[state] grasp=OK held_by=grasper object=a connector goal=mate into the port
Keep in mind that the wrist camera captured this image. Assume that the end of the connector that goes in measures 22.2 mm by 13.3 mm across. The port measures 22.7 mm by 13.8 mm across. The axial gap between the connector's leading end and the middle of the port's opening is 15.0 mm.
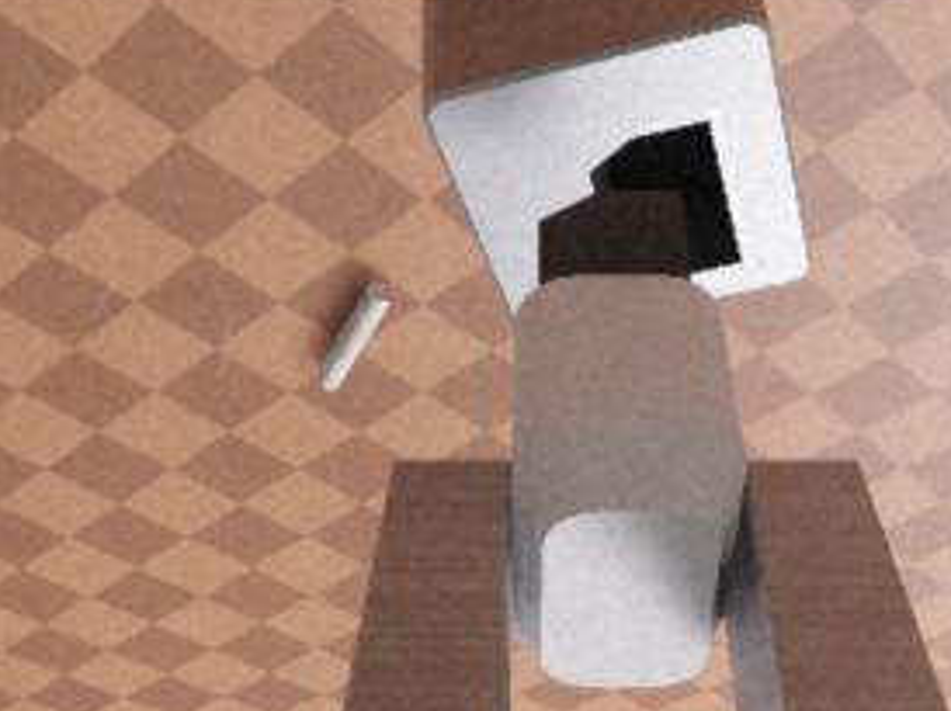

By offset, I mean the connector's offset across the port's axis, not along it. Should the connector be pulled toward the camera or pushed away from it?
pushed
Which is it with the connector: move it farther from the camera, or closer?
Move it farther from the camera, 6 mm.
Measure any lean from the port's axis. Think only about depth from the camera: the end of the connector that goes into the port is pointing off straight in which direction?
Away from the camera
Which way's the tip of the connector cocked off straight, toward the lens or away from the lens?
Away
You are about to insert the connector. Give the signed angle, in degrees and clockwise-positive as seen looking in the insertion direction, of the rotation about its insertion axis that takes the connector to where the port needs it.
-16°
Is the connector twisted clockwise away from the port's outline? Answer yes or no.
Yes
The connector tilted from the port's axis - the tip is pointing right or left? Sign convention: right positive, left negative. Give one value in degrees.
1
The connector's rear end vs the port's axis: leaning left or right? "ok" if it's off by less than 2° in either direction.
ok
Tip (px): (604, 281)
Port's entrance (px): (665, 209)
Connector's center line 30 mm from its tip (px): (620, 508)
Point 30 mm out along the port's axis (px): (700, 428)
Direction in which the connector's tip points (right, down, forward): [0.00, -0.66, 0.75]
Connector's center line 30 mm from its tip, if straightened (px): (633, 538)
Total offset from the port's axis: 10 mm
